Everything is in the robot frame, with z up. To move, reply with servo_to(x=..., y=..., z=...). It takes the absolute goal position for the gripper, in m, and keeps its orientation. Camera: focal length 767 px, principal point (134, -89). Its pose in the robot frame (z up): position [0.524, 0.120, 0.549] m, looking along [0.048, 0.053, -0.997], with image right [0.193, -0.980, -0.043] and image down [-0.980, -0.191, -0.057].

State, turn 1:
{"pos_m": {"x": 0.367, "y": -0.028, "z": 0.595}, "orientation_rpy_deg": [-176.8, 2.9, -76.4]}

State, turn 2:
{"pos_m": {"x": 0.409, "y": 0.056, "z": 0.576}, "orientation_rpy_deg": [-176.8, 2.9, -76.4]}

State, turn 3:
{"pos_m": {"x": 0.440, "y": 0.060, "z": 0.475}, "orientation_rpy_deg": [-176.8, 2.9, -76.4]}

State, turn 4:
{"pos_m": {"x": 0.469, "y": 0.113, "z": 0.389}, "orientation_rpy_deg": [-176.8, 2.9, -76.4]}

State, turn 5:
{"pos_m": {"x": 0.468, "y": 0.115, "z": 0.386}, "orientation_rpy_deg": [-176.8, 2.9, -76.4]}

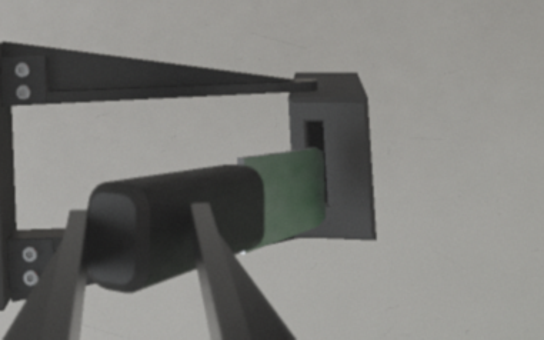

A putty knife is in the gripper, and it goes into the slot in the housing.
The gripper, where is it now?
{"x": 0.468, "y": 0.115, "z": 0.386}
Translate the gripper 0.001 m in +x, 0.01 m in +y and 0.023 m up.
servo_to(x=0.469, y=0.125, z=0.409)
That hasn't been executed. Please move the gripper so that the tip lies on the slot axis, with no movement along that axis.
servo_to(x=0.472, y=0.118, z=0.385)
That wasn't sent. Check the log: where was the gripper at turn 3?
{"x": 0.440, "y": 0.060, "z": 0.475}
